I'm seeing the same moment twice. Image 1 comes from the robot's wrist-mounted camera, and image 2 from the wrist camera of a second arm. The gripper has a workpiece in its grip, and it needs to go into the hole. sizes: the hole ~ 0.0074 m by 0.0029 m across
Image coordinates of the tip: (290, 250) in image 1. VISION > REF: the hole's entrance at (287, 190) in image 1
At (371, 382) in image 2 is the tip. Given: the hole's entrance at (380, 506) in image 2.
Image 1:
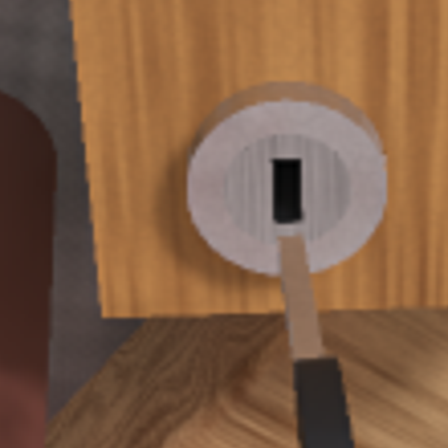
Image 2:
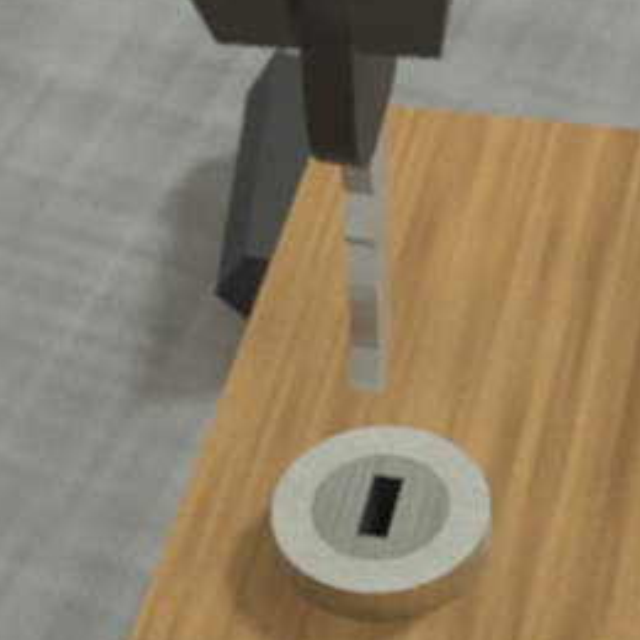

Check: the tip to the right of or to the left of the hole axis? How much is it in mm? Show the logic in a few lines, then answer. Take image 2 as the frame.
Tip at (371, 382), hole at (380, 506)
Gap along the axis ≈ 13.9 mm
Pushed straight in, it lands at (384, 493)
Its miss has a component of 5.1 px right
Scale that way ≈ 10.9 px/mm
Offset = 5.1 / 10.9 = 0.5 mm
Answer: right, 0.5 mm
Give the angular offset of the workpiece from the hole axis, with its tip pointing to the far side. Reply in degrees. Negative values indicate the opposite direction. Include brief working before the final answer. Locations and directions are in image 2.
Tip at (371, 382)
30 mm back along its center line: (359, 70)
If it were straight, that would be at (334, 65)
The difference has a component of 6.9 px to the near side
At about 8.89 px/mm, that's 6.9 / 8.89 = 0.8 mm
Its rear end leans asin(0.8 / 30) = 2° that way, so its tip points to the far side
Answer: 2
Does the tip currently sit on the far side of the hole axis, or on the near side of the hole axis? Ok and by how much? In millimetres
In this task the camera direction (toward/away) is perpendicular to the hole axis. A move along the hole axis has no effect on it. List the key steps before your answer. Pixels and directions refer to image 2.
Image 2: tip at (371, 382), hole at (380, 506)
Image 1: tip at (290, 250), hole at (287, 190)
Let g be the gap along the axis, d the offset away from image 2's camera, and s the offset to the right in image 2
s ≈ 0.5 mm
In image 2 it looks 10.4 mm out along the axis: 0.67 g + 0.74 d = 10.4
In image 1 it looks 5.5 mm out along the axis: 0.49 g - 0.83 d - 0.26 s = 5.5
Solving: g = 13.9 mm, d = 1.4 mm
Answer: far side, 1.4 mm
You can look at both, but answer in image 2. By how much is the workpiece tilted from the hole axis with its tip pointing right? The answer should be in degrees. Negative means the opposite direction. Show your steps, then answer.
Tip at (371, 382)
30 mm back along its center line: (359, 70)
If it were straight, that would be at (334, 65)
The difference has a component of 24.3 px right
At about 14.35 px/mm, that's 24.3 / 14.35 = 1.7 mm
Its rear end leans asin(1.7 / 30) = 3° that way, so its tip points left
Answer: -3
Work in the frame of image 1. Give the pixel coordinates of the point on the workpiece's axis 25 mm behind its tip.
(316, 413)
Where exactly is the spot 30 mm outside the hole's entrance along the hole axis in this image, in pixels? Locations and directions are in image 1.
(294, 364)
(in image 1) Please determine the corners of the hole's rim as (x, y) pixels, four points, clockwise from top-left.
(271, 158), (301, 157), (302, 222), (274, 223)
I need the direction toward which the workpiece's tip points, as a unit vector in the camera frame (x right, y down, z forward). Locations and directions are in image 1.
[-0.12, -0.54, 0.83]
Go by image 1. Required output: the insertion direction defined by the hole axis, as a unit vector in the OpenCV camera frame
[-0.06, -0.54, 0.84]
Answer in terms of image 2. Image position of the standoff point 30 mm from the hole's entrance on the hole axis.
(348, 240)
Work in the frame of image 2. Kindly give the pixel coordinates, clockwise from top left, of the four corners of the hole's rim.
(374, 474), (404, 478), (387, 539), (356, 535)
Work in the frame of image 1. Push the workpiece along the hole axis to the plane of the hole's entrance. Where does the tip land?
(287, 177)
